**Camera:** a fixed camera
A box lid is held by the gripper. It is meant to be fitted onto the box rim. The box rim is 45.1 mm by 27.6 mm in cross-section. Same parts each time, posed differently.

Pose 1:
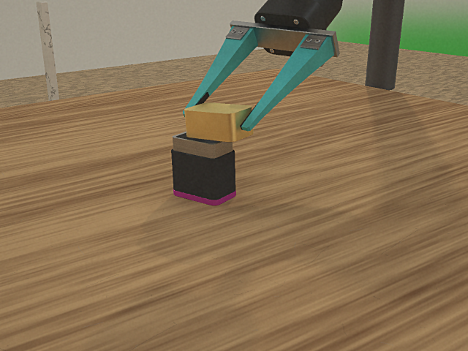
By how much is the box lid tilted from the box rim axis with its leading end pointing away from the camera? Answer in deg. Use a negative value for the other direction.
-2

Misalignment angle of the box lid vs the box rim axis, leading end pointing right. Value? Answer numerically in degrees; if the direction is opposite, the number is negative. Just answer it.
+2

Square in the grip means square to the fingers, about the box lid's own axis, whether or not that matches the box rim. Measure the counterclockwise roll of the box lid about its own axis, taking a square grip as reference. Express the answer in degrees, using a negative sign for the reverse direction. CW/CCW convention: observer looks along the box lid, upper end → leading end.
0
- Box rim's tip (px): (202, 136)
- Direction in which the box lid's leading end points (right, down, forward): [0.07, 0.95, 0.30]

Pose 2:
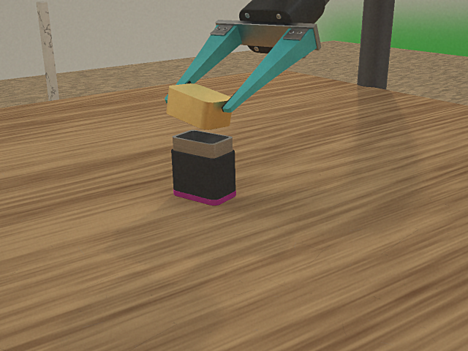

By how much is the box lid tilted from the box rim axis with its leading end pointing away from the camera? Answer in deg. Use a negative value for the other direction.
+3

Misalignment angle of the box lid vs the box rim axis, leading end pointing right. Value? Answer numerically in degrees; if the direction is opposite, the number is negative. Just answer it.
-9

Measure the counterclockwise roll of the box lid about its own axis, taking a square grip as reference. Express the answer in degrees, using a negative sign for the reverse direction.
-6
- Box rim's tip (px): (202, 136)
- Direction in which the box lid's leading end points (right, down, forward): [-0.14, 0.92, 0.37]

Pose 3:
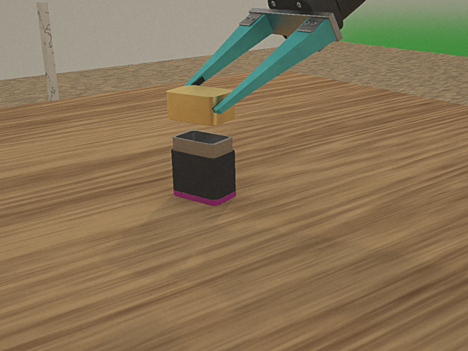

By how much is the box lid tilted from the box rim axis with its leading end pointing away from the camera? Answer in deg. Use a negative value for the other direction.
0

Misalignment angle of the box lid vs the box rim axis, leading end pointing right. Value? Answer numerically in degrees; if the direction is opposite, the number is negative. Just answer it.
0

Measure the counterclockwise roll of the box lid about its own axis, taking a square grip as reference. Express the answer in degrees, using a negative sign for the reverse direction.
+20
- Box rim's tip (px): (202, 136)
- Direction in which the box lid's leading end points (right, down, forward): [0.03, 0.94, 0.33]

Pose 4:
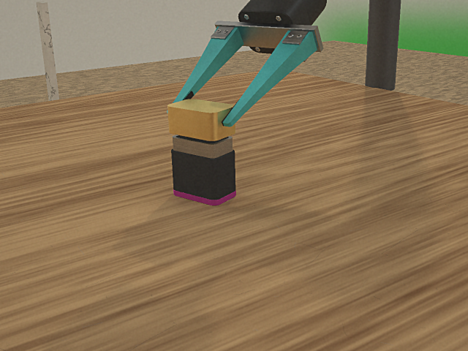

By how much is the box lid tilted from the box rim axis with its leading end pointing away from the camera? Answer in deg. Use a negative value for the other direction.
0

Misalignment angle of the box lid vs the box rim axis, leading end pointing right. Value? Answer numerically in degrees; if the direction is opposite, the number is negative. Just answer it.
0

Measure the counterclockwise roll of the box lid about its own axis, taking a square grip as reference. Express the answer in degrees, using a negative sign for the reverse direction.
+1
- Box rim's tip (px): (202, 136)
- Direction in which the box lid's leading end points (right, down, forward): [0.02, 0.94, 0.34]

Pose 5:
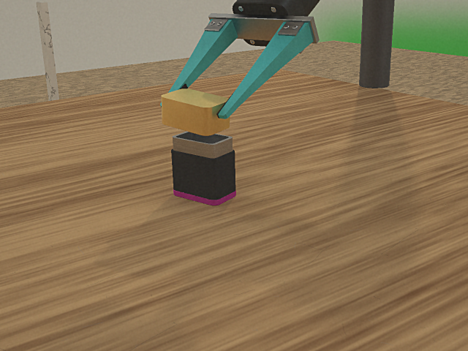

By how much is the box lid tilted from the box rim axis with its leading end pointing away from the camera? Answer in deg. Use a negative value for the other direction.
+4

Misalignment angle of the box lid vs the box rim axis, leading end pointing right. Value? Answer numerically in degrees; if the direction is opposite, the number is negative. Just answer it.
-3

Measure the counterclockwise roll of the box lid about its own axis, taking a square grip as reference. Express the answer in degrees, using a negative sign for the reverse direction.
0
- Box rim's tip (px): (202, 136)
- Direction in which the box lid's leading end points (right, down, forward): [-0.03, 0.91, 0.40]

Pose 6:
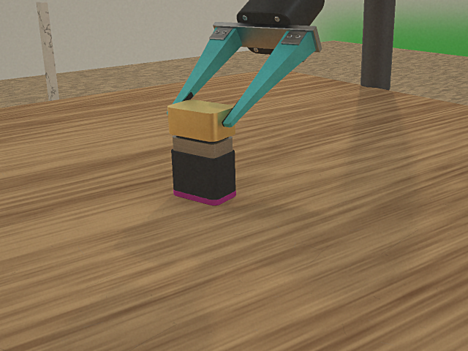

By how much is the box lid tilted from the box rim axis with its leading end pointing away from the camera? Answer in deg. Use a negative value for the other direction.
0

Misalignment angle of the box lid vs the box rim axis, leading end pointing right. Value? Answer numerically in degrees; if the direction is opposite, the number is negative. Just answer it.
0

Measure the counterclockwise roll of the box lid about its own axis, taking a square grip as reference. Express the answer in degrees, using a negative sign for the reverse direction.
0
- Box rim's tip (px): (202, 136)
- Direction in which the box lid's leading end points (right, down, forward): [0.02, 0.94, 0.33]

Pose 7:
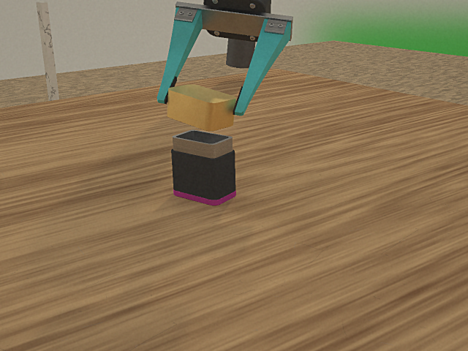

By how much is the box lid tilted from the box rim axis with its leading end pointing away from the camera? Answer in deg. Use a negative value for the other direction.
+3

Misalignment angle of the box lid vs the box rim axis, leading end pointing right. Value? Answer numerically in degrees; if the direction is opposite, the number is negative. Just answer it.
-7

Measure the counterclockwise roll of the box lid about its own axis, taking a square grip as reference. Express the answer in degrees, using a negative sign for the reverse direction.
-26
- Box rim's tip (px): (202, 136)
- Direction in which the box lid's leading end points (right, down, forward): [-0.10, 0.92, 0.38]

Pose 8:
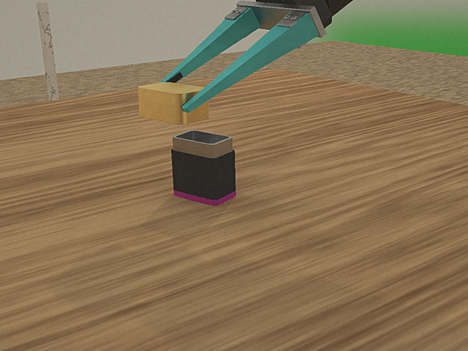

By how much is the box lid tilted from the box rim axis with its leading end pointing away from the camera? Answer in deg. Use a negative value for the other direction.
-2

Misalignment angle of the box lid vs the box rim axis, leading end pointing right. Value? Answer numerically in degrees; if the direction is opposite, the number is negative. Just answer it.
-1

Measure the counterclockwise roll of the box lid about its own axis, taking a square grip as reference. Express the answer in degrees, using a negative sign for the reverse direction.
+20
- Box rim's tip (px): (202, 136)
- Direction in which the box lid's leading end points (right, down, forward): [0.00, 0.95, 0.31]
